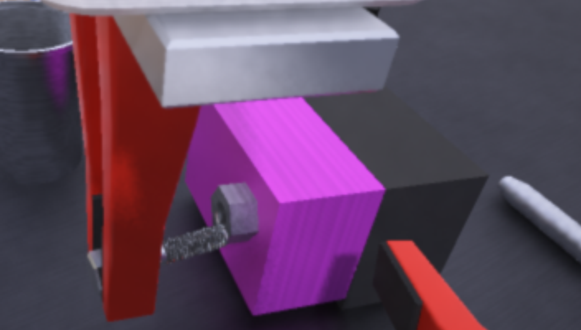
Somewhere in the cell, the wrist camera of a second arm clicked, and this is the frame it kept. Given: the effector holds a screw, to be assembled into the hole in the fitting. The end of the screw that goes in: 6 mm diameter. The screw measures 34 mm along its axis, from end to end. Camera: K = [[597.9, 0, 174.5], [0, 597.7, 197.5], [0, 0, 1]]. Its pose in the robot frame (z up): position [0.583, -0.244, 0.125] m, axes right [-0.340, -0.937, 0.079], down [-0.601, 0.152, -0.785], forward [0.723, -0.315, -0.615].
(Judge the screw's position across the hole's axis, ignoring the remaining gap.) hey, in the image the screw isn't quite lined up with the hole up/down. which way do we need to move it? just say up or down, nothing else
up

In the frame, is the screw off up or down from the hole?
down

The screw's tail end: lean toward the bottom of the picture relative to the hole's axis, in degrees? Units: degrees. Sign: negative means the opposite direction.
+8

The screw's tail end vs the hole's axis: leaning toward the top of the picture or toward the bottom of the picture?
down

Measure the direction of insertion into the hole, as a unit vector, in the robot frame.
[-0.06, -1.00, 0.00]

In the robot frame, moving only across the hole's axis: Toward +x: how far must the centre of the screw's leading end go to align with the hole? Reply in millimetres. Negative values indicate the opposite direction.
+5.6

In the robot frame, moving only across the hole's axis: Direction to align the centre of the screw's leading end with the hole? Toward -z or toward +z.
+z

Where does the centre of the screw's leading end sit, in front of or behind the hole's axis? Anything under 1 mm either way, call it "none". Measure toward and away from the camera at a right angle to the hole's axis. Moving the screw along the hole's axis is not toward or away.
in front

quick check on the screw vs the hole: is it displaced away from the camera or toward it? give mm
toward the camera, 3.1 mm

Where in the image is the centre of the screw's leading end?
(222, 234)

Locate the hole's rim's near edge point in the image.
(225, 214)

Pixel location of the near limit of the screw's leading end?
(227, 234)

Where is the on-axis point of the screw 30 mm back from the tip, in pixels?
(109, 269)

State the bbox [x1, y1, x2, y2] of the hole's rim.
[215, 202, 225, 228]

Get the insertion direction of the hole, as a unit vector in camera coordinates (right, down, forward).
[0.96, -0.12, 0.27]

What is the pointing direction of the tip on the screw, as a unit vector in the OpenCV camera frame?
[0.91, -0.25, 0.34]

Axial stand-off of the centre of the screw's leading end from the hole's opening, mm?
1.3 mm

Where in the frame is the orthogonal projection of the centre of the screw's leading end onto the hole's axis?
(215, 216)

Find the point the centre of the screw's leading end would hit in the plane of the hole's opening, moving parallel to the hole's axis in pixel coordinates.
(227, 234)
